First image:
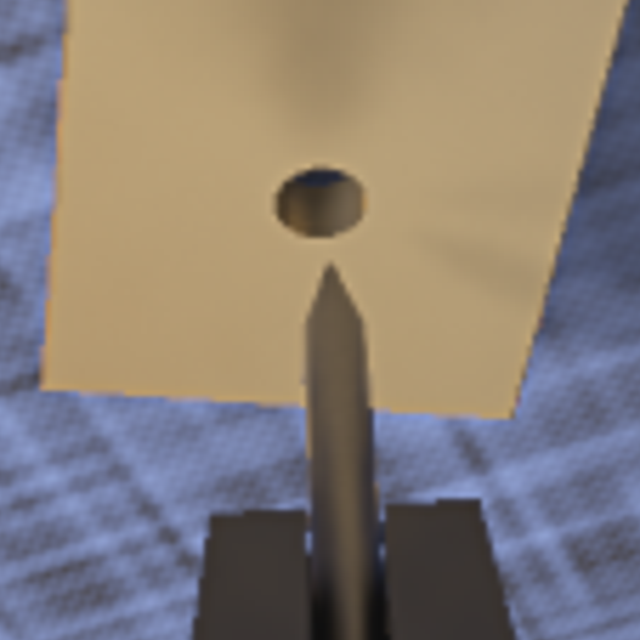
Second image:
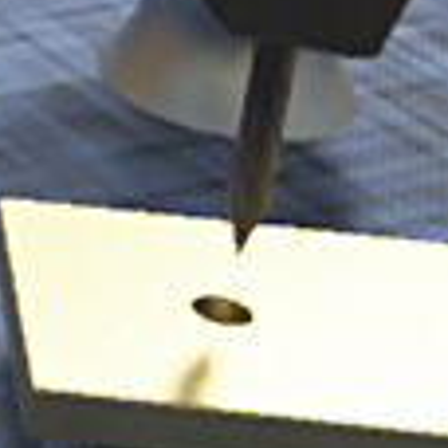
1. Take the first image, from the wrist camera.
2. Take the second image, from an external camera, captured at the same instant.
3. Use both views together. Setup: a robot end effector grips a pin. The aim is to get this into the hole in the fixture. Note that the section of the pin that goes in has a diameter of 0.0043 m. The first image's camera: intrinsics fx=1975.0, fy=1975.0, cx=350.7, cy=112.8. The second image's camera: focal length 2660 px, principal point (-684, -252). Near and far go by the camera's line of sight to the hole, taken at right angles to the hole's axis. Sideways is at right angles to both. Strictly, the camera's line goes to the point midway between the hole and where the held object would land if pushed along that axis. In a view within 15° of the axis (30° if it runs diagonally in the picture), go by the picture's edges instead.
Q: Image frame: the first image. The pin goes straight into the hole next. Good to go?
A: Yes. It's lined up and straight, so guide it straight in.
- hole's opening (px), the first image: (320, 203)
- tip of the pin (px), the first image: (330, 265)
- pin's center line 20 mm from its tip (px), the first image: (343, 485)
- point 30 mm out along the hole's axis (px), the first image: (337, 527)
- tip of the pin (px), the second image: (237, 255)
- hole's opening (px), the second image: (222, 310)
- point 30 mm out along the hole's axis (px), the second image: (269, 57)
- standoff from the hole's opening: 7 mm
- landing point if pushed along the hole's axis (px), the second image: (227, 313)
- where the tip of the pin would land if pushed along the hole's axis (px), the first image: (327, 199)
